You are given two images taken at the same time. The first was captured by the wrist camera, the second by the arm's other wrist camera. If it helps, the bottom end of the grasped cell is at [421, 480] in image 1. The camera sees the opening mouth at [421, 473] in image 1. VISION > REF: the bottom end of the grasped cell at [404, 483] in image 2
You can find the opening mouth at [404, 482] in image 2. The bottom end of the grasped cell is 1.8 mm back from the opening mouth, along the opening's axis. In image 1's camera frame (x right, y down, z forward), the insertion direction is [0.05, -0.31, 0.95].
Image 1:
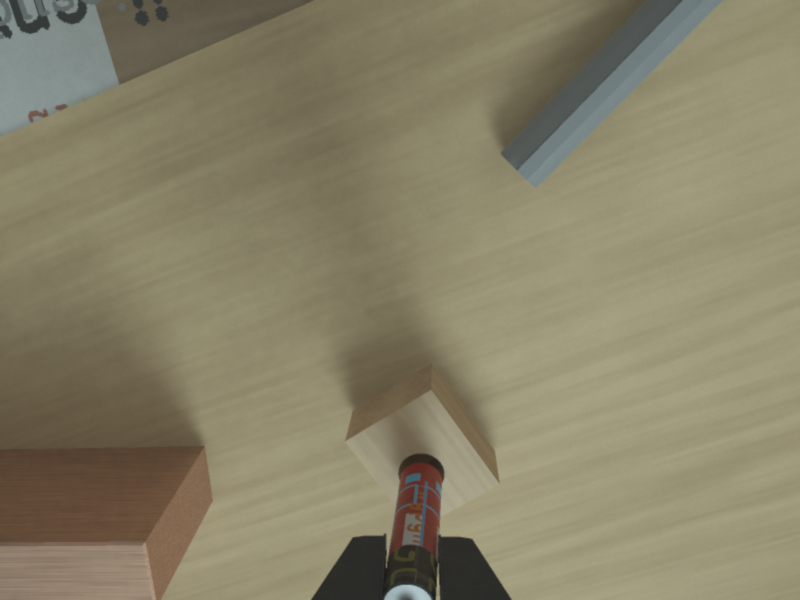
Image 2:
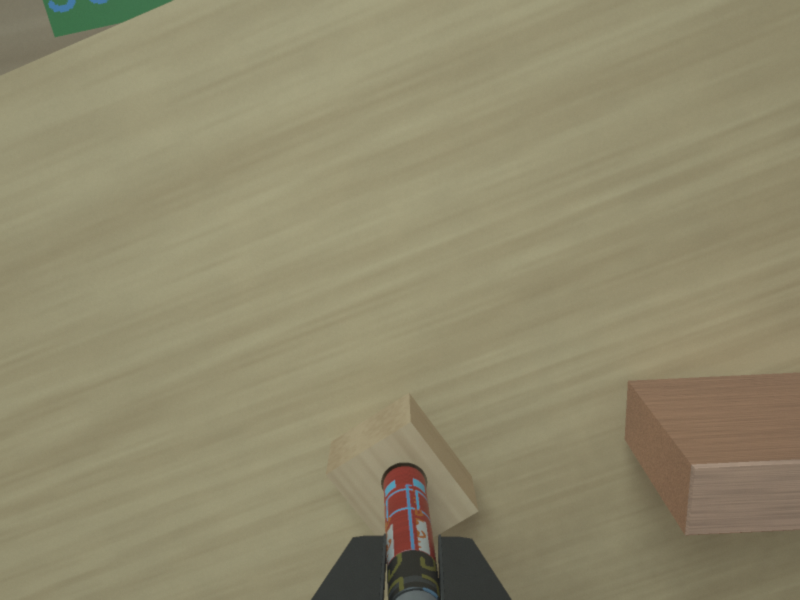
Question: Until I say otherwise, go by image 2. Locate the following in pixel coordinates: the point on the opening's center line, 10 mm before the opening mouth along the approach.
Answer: [404, 505]
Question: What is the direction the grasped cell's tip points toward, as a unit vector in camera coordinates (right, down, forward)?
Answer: [-0.04, -0.31, 0.95]
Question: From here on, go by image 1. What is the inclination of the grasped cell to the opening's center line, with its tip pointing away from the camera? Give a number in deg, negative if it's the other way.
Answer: 0
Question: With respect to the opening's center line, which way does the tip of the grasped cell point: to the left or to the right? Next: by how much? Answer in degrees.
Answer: 2° right
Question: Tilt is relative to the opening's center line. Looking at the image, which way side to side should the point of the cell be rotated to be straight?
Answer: Left
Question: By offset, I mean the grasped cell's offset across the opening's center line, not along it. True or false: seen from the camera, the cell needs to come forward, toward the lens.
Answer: True
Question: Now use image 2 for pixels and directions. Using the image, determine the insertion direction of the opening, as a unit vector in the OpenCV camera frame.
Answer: [-0.01, -0.31, 0.95]
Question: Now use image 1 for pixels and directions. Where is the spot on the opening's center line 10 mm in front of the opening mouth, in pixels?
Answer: [420, 496]
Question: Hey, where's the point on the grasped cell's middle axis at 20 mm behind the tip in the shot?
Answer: [416, 529]
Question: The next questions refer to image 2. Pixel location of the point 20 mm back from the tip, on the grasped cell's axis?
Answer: [408, 533]
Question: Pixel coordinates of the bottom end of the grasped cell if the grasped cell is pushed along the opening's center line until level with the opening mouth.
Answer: [404, 480]
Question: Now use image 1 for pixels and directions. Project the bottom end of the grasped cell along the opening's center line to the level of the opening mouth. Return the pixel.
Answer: [421, 476]
